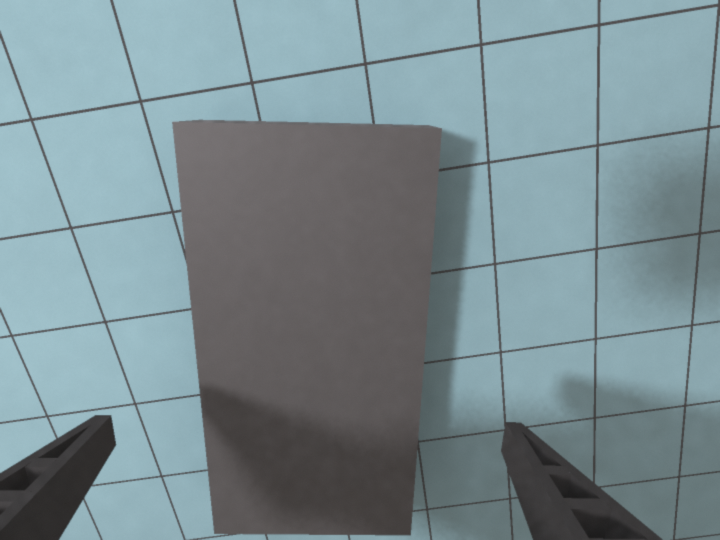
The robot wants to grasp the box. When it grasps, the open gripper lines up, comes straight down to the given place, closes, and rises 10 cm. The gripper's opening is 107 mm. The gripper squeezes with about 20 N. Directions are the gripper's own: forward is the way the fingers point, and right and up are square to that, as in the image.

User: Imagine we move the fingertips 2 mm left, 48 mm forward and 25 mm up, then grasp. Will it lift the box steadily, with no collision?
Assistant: Yes.

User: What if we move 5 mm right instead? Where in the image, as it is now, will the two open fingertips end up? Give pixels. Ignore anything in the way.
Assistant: (132, 430) and (521, 436)

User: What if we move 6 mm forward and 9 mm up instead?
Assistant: (119, 391) and (501, 398)

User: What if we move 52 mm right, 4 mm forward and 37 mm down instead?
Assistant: (306, 523) and (648, 528)

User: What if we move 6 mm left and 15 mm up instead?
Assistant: (84, 383) and (489, 390)
